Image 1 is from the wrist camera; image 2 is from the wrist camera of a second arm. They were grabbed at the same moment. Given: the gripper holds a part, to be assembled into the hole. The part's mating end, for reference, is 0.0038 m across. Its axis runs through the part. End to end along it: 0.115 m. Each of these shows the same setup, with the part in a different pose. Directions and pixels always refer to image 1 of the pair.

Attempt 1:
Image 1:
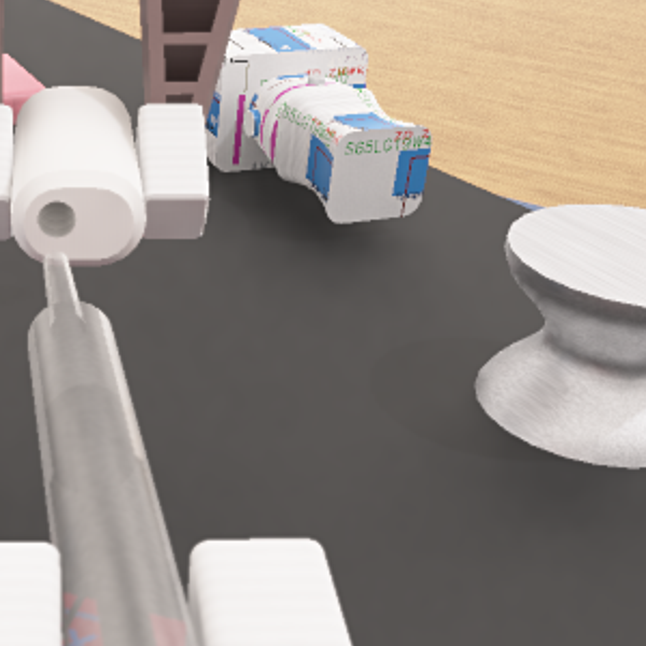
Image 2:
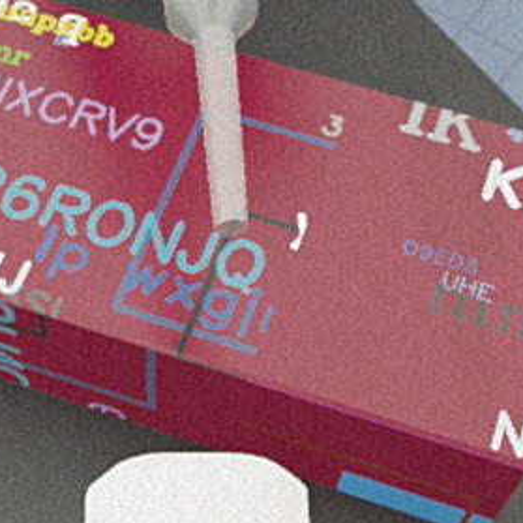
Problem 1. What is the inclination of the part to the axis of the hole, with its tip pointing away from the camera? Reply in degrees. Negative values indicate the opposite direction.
+5
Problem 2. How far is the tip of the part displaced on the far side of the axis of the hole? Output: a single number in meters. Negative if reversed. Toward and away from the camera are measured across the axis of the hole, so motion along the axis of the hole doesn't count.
-0.0041
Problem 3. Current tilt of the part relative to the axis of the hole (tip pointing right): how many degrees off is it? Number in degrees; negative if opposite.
-3
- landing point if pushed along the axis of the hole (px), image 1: [54, 192]
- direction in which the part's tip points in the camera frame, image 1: [-0.08, -0.46, 0.88]

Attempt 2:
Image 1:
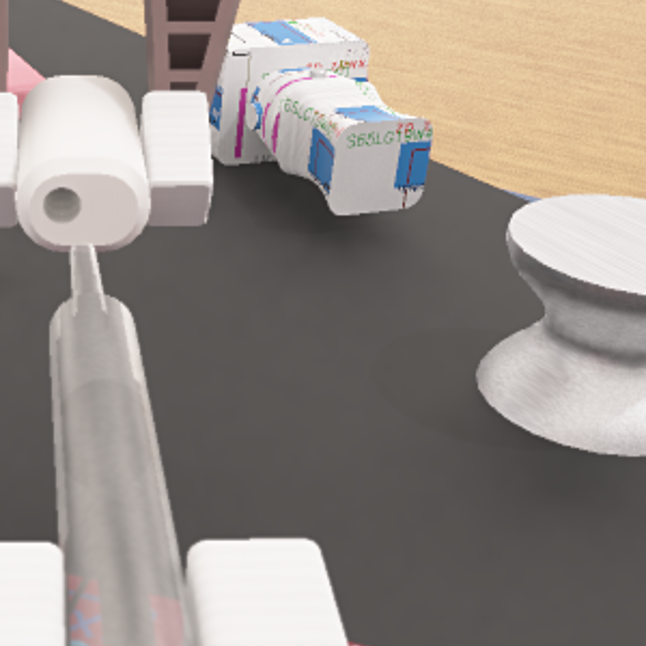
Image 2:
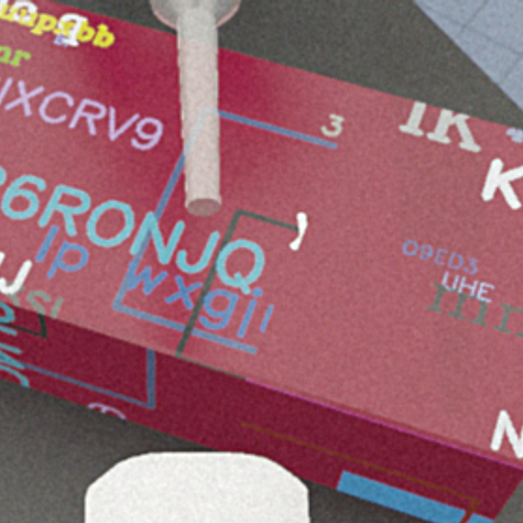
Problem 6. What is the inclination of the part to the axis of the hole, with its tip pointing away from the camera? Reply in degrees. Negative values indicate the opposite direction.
+4
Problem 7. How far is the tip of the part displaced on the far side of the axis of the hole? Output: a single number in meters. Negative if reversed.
-0.0042
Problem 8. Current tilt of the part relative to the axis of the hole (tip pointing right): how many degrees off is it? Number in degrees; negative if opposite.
-1
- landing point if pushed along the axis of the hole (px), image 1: [78, 176]
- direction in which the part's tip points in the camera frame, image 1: [-0.04, -0.48, 0.88]
